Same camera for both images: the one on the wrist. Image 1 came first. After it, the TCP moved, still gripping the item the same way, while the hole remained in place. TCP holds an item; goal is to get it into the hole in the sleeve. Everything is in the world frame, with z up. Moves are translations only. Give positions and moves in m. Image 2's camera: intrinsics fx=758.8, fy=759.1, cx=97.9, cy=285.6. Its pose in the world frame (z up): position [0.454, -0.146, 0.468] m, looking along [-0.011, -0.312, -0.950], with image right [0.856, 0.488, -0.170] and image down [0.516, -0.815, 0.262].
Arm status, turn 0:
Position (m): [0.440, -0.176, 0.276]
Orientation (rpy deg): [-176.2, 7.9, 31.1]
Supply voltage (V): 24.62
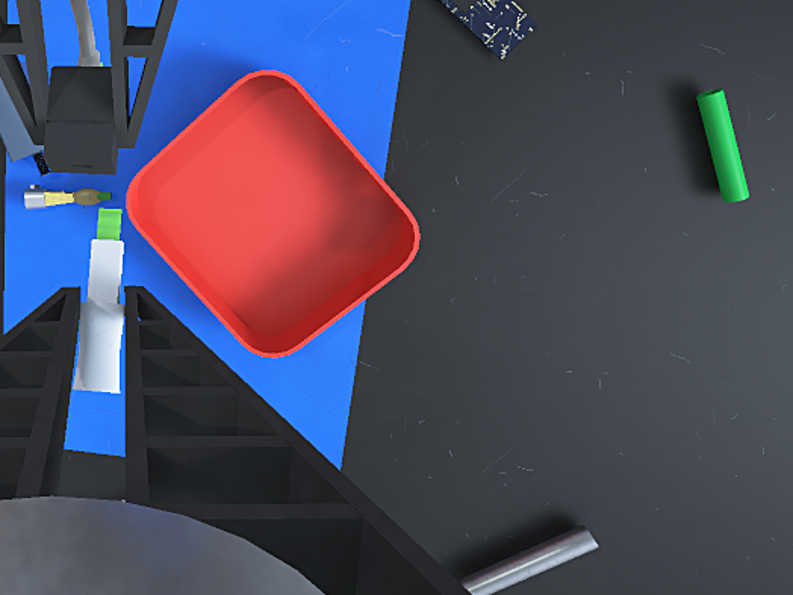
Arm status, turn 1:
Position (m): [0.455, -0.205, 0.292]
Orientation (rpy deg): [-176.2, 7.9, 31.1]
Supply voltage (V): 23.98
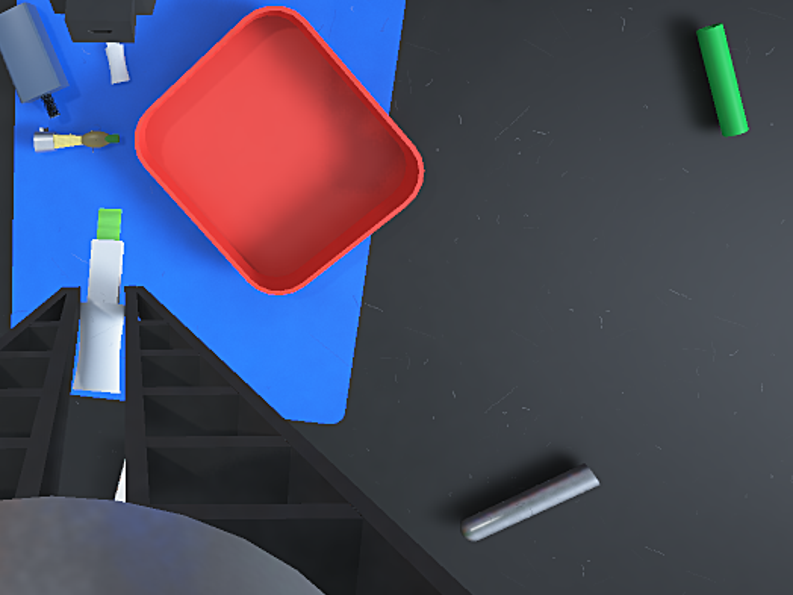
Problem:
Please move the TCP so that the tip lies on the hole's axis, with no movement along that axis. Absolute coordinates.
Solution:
[0.450, -0.209, 0.289]

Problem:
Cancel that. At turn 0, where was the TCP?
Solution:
[0.440, -0.176, 0.276]

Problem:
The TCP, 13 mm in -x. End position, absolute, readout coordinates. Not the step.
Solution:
[0.442, -0.205, 0.292]
